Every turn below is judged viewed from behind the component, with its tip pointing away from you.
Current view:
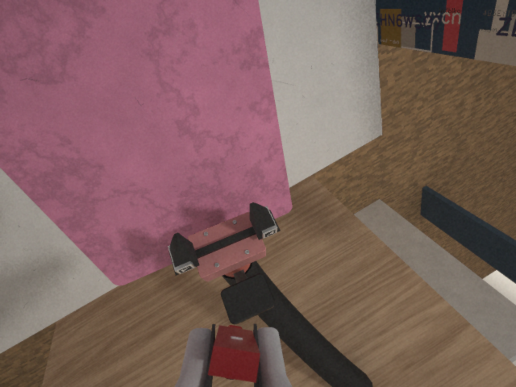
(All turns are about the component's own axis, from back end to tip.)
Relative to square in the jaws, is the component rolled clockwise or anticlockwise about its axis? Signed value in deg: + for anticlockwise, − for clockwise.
-9
